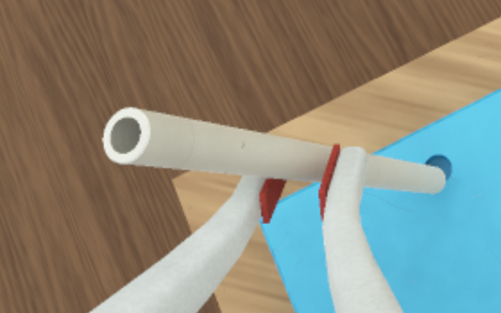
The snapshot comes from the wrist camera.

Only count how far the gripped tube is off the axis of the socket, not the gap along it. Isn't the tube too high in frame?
No
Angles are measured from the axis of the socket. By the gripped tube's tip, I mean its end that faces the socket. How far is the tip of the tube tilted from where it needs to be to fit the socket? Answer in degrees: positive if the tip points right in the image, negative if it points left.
+15°
